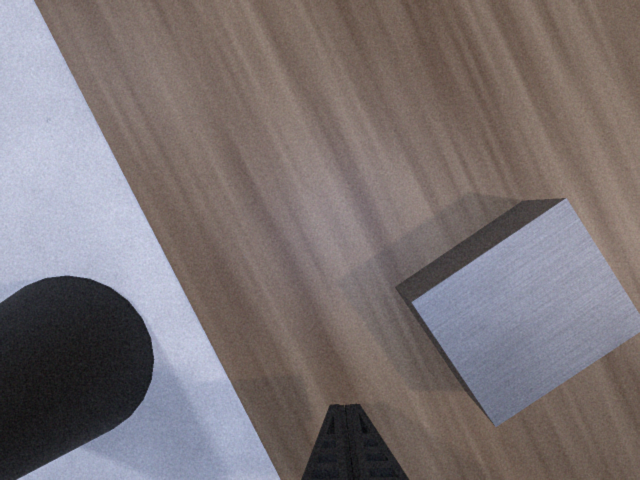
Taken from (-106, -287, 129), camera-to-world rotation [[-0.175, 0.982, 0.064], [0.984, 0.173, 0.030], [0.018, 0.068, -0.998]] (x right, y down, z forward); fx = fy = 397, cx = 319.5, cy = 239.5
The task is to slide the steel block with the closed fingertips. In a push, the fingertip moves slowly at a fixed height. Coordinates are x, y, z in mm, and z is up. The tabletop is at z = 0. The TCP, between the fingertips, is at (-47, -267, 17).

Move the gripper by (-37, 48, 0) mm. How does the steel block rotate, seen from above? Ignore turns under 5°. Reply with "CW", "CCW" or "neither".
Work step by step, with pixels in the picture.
The push goes from (344, 425) to (528, 330).
In the picture, it goes mostly right.
The center of mass is at (510, 305). Projected to the push's height, it's at (520, 310).
The push's line passes below the center of mass.
Pushing right, below the center of mass, turns it counterclockwise.
Answer: CCW
